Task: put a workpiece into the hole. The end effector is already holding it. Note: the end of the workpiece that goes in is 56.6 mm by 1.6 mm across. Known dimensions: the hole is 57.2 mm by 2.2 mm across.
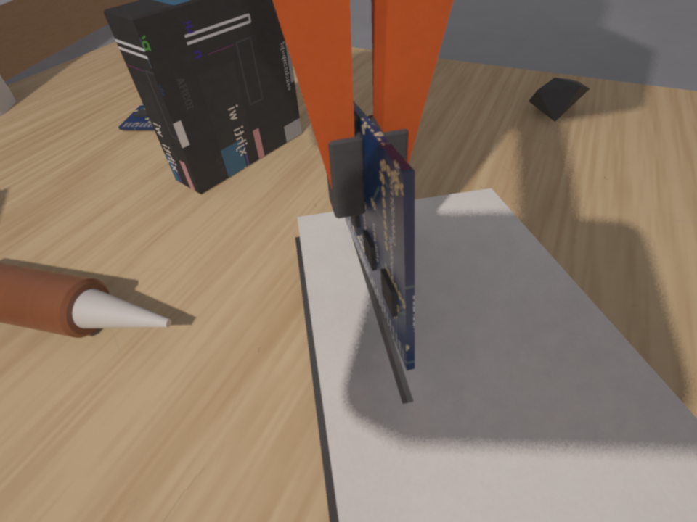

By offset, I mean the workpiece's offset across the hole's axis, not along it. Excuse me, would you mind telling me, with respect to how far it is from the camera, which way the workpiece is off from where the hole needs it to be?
Too far from the camera

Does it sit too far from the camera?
Yes.

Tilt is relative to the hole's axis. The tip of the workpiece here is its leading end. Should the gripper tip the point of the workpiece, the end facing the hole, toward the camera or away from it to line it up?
Away from it

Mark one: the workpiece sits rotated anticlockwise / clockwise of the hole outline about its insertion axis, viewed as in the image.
anticlockwise

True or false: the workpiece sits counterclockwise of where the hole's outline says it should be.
True.

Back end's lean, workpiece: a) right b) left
b

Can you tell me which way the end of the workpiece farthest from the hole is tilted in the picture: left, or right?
Left
